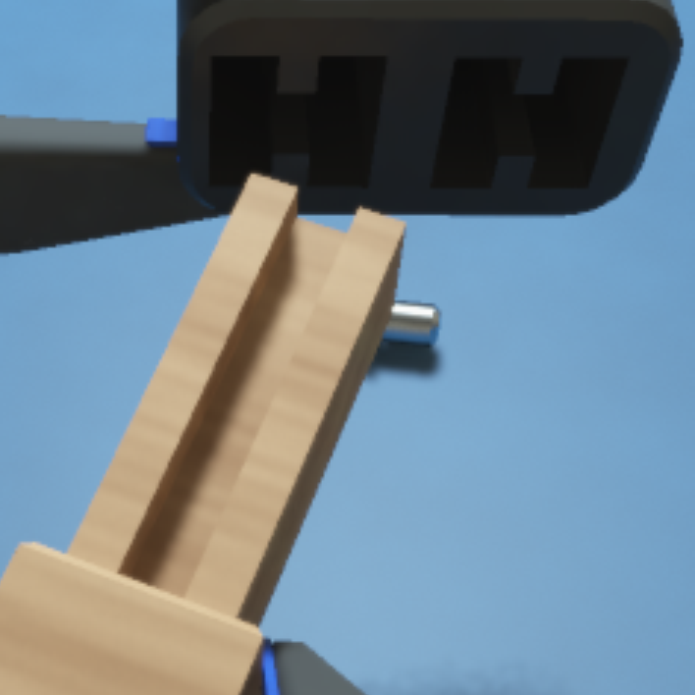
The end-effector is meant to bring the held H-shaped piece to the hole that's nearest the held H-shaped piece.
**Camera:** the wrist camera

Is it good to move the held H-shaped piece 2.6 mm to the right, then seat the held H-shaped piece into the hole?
No. That move goes the wrong way. Swing the held H-shaped piece's tail end 25° to the right and 8° nearer to the camera, pivoting on its tip. Move the held H-shaped piece 2.6 mm to the left. Then slide it straight in.
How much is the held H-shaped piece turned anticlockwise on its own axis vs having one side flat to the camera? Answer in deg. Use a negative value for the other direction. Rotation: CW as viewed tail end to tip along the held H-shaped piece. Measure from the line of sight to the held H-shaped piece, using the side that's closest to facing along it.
12
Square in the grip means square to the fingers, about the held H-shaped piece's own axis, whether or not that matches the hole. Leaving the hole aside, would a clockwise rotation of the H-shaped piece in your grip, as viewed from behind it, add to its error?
No
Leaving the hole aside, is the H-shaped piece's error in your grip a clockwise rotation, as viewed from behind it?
No
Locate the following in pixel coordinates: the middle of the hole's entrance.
(293, 124)
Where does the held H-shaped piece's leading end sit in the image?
(325, 244)
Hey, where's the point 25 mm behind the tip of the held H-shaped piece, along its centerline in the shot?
(242, 426)
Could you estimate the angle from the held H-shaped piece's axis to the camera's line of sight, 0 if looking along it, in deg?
58
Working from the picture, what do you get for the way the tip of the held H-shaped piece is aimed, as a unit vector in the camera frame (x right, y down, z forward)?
[0.38, -0.86, 0.35]
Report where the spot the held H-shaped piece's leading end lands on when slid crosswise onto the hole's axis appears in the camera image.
(302, 243)
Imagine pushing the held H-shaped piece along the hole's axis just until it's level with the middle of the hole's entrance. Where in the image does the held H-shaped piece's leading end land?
(315, 126)
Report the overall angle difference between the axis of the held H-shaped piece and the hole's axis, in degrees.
26
